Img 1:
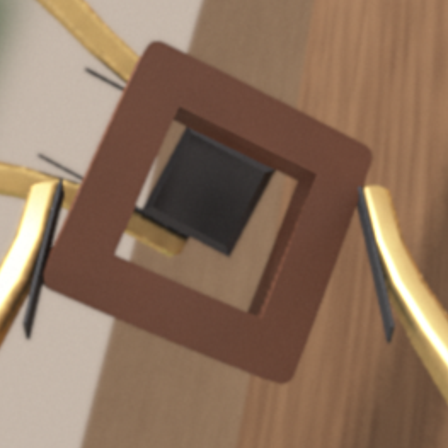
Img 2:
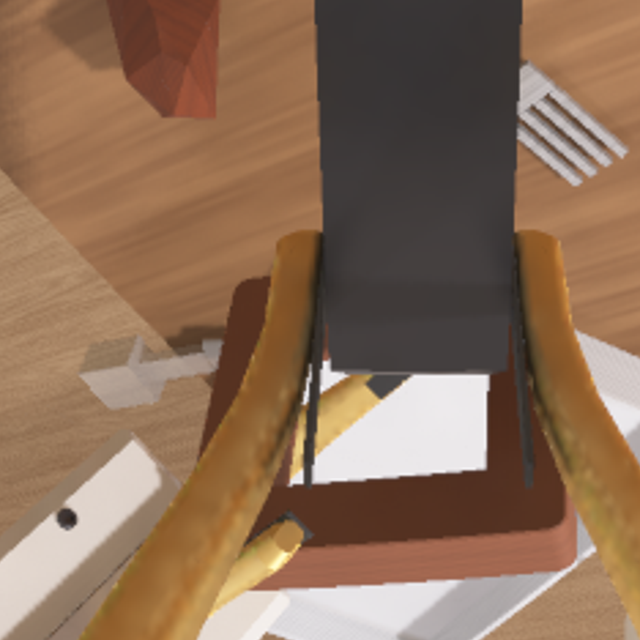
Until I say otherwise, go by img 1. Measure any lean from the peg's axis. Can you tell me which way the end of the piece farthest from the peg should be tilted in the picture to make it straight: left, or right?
Left
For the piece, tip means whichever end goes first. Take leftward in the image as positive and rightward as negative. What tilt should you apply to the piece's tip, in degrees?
-17.3°
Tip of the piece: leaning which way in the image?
Left
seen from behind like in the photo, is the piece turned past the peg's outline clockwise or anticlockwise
anticlockwise
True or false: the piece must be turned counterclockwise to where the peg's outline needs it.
False
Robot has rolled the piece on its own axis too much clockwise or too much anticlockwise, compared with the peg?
anticlockwise
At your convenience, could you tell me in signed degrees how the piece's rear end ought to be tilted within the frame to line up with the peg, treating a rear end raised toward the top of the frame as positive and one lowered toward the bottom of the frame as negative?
-5.3°
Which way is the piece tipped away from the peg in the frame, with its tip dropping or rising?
dropping
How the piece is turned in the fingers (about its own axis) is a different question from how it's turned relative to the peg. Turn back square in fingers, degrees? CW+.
-22.1°
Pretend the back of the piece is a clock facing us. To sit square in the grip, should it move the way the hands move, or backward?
It should move backward, 22.1°.
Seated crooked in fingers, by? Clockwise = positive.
+22.1°
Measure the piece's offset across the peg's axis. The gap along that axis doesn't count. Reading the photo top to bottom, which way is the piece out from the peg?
Toward the bottom
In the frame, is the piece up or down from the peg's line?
It's down from the line in the frame.
